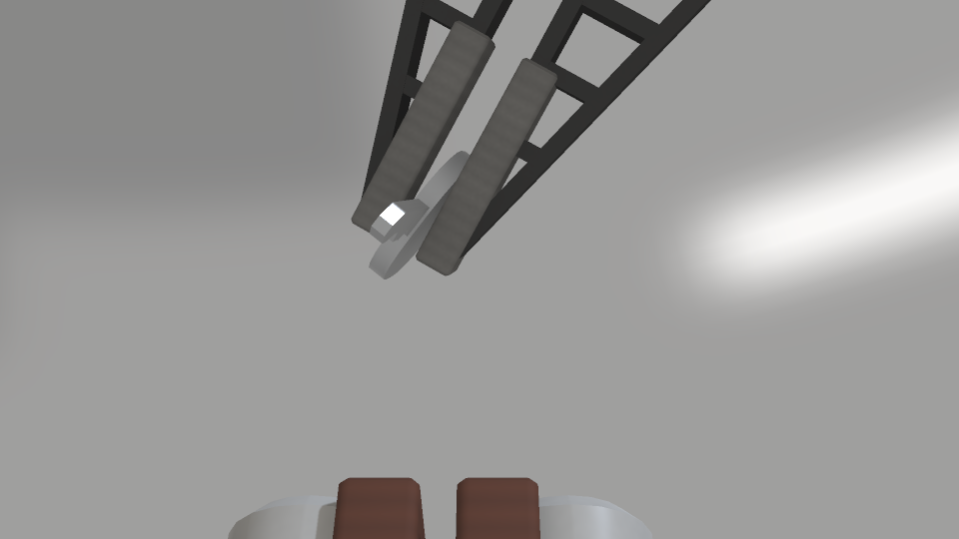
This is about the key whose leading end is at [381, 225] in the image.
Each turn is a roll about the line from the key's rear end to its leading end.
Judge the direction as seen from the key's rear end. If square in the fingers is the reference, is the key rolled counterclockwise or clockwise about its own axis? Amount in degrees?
9.1° counterclockwise
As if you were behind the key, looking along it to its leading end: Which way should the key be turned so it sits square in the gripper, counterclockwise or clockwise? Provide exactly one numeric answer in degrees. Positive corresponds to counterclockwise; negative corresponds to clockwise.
-9.1
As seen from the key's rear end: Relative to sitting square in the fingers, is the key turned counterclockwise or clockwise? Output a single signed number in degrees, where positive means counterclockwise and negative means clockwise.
9.1
